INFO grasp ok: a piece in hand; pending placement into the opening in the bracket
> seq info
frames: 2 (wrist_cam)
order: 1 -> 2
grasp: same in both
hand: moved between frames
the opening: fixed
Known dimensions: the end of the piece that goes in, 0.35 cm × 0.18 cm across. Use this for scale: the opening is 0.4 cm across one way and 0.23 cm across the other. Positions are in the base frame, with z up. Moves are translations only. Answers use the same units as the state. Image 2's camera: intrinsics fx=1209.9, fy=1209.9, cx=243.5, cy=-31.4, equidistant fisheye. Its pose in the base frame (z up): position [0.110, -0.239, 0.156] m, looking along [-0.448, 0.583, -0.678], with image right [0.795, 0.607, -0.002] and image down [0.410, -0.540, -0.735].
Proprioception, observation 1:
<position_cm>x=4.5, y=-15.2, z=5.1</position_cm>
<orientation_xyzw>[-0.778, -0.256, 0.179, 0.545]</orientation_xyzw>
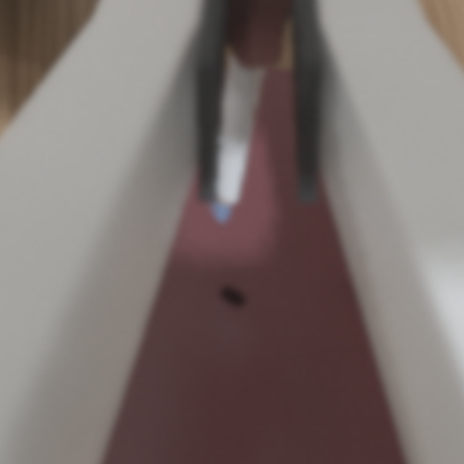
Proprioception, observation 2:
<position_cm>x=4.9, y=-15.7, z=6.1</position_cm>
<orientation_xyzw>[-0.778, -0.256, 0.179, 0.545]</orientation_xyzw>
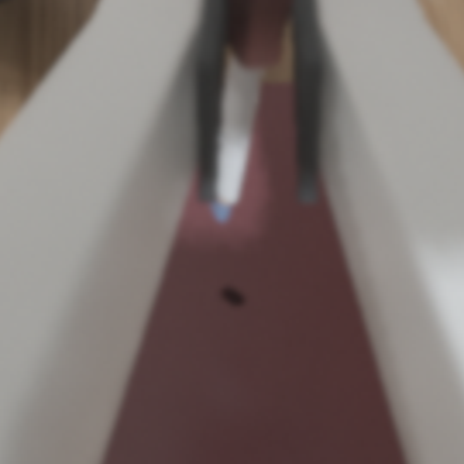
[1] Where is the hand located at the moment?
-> x=4.9, y=-15.7, z=6.1

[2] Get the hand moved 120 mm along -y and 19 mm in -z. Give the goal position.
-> x=4.9, y=-27.7, z=4.2

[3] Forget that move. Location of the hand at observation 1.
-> x=4.5, y=-15.2, z=5.1
